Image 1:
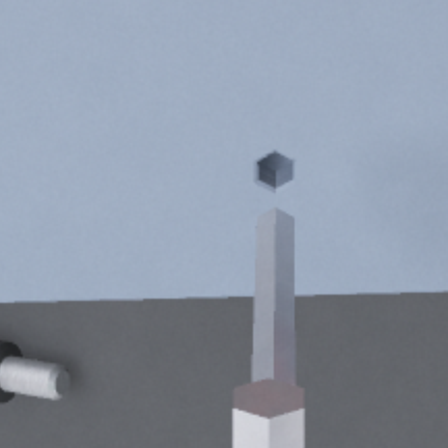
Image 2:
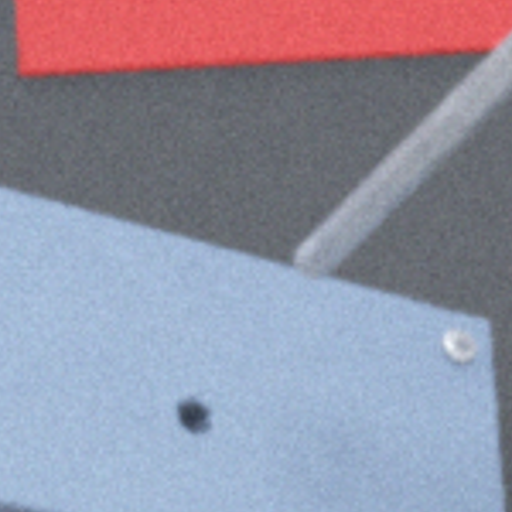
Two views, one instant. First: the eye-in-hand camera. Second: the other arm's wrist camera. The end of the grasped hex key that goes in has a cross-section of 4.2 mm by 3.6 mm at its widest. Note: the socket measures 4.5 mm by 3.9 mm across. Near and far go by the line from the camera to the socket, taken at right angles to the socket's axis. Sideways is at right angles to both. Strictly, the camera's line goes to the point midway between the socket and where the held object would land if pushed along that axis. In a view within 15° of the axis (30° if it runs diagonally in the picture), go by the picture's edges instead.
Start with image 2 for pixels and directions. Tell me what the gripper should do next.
Move the grasped hex key 3.7 mm toward the bottom of the picture and 4.3 mm to the near side. Then push it straight in.
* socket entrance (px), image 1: (275, 171)
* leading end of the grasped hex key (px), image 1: (275, 225)
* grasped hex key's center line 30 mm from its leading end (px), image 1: (273, 378)
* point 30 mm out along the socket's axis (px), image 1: (275, 304)
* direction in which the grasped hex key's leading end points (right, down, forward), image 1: [0.01, -0.48, 0.88]
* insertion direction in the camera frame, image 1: [0.00, -0.51, 0.86]
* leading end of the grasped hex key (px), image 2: (309, 265)
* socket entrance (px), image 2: (197, 416)
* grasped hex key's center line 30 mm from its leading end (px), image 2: (469, 105)
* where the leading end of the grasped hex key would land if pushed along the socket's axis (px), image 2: (196, 371)
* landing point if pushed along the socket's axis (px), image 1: (275, 124)
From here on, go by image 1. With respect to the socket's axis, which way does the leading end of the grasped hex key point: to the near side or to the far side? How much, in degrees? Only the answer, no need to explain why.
far side, 2°
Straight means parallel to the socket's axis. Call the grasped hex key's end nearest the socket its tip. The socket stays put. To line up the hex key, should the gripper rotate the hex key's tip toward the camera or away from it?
Rotate the tip 2° toward the camera.
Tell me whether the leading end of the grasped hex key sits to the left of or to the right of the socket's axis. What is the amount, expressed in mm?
0.0 mm
